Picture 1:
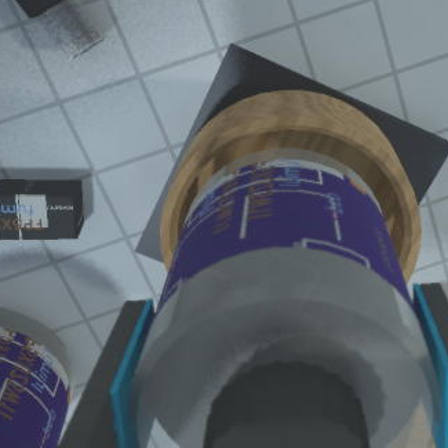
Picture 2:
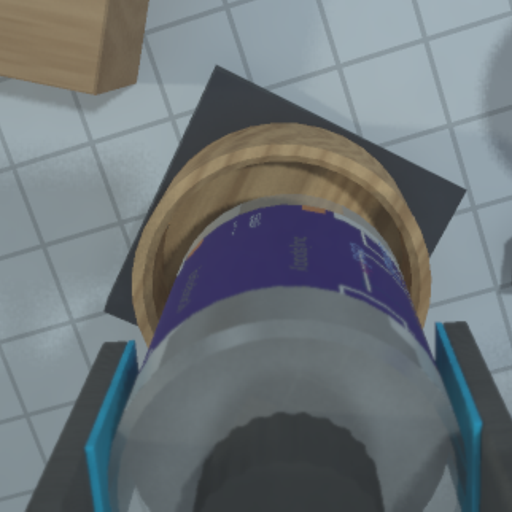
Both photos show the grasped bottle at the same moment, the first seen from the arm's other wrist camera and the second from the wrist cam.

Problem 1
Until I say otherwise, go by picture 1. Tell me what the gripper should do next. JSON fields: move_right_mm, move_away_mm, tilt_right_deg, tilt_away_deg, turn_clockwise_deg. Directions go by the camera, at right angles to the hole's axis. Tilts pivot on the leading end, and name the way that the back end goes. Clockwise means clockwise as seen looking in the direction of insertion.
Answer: {"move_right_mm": 1.9, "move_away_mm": 1.8, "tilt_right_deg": 0, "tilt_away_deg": 0, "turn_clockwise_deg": 0}
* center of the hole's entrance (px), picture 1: (291, 240)
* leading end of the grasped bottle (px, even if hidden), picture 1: (285, 239)
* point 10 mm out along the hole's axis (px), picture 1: (292, 257)
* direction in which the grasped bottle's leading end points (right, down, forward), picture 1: [-0.05, -0.31, 0.95]
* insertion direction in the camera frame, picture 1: [-0.04, -0.31, 0.95]
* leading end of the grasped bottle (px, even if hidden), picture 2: (290, 301)
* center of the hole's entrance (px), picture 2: (282, 289)
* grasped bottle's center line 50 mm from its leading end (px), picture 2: (289, 414)
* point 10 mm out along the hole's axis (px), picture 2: (282, 306)
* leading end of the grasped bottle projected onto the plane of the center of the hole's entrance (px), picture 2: (290, 296)
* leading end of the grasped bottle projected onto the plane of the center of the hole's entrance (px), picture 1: (285, 234)
